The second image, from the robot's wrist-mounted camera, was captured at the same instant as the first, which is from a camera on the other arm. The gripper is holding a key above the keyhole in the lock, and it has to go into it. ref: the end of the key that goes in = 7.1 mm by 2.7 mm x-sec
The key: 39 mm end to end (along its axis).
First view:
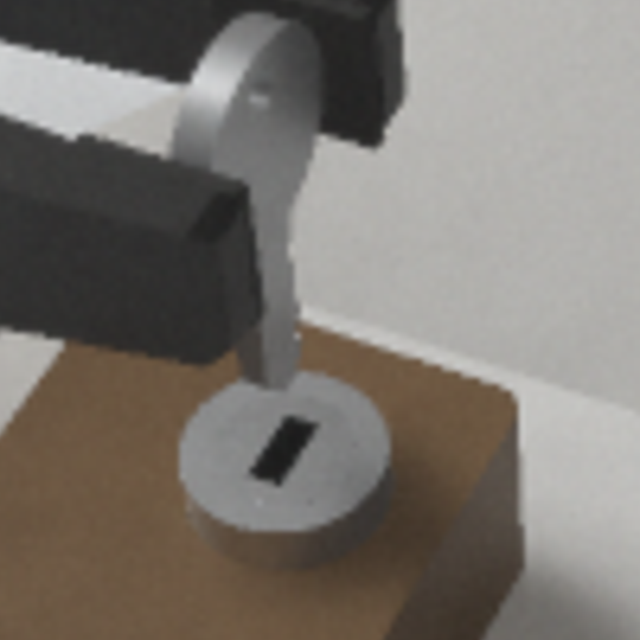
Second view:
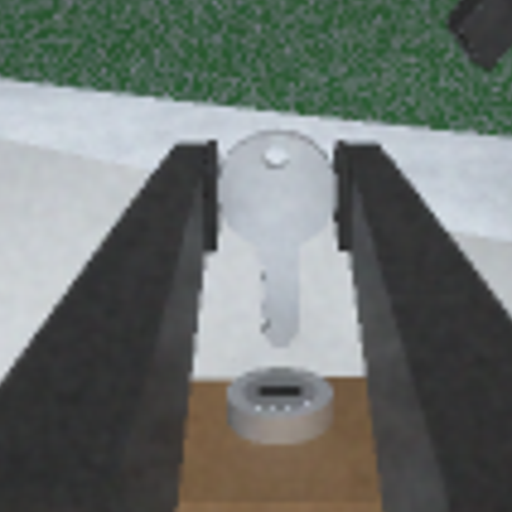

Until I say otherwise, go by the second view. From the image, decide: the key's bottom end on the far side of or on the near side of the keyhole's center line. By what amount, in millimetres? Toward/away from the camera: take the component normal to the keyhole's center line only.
Far side, 0.2 mm

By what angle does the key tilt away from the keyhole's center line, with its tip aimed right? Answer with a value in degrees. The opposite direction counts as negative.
0

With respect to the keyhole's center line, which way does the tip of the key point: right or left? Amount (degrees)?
0 degrees
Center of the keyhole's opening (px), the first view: (283, 450)
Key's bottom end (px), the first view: (276, 380)
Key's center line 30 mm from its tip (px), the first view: (245, 130)
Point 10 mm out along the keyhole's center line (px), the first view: (274, 376)
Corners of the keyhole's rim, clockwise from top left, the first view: (287, 414), (320, 425), (280, 486), (247, 475)
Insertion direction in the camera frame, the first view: [0.03, 0.65, 0.76]
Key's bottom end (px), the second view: (279, 344)
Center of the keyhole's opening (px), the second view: (279, 391)
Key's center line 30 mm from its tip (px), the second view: (276, 183)
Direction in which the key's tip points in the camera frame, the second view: [0.02, 0.98, 0.17]
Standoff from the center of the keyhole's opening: 9.5 mm
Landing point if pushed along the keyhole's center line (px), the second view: (279, 391)
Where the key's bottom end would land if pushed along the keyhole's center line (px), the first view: (285, 450)
